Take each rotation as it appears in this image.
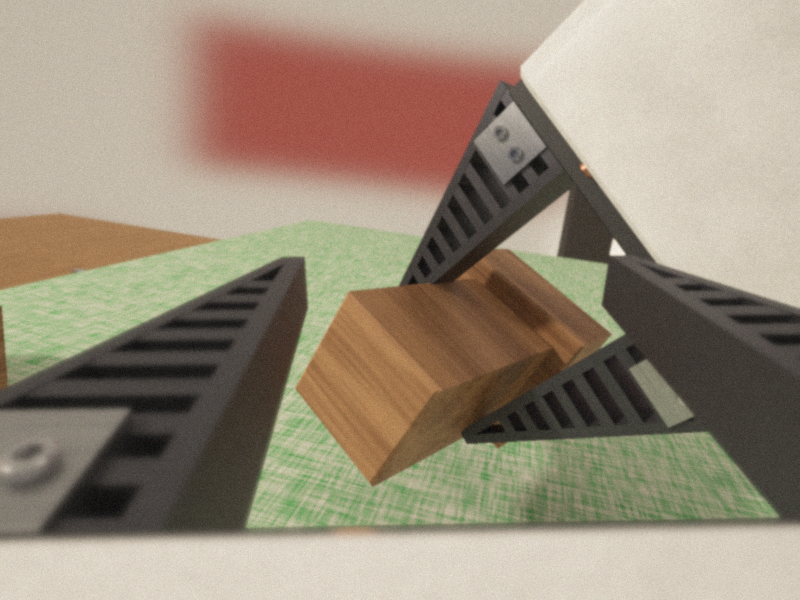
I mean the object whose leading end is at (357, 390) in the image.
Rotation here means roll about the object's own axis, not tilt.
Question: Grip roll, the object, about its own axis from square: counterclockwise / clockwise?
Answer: counterclockwise
